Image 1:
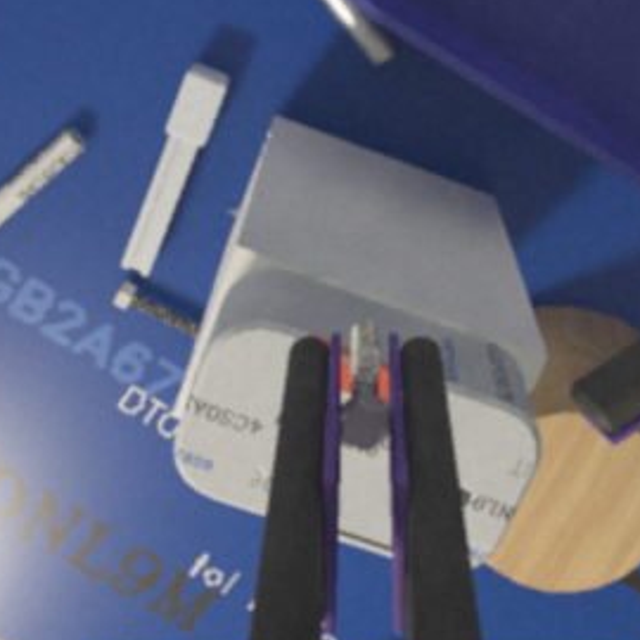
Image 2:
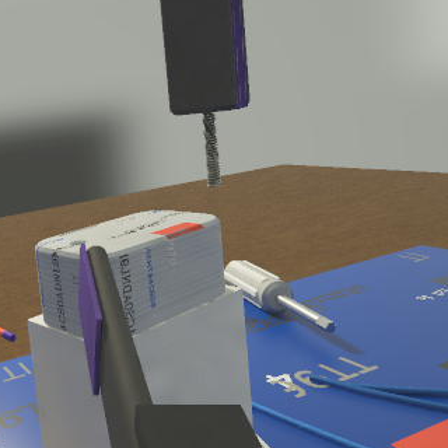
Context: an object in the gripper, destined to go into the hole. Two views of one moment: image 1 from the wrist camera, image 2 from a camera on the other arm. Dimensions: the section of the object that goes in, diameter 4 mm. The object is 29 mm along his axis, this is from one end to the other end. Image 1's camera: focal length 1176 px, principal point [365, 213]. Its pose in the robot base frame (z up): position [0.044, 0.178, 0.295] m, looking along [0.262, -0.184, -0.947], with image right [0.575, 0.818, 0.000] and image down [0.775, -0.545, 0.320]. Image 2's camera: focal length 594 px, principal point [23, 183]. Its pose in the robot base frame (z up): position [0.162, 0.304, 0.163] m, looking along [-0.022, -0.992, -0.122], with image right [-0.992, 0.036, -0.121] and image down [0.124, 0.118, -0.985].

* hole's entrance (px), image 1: [459, 500]
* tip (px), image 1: [365, 332]
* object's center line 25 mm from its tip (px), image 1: [365, 413]
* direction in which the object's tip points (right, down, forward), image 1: [0.00, -0.32, 0.95]
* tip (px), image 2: [214, 185]
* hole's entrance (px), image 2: [79, 242]
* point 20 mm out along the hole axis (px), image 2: [71, 177]
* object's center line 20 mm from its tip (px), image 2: [208, 116]
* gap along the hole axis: 13.5 mm
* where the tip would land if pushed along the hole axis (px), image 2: [218, 231]
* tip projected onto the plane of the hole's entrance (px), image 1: [365, 297]
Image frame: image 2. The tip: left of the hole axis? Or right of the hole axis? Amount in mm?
right, 40.6 mm
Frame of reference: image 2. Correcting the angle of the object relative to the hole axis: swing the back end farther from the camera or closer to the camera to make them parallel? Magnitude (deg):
0 degrees
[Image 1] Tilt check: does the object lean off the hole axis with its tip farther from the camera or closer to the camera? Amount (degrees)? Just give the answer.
0 degrees
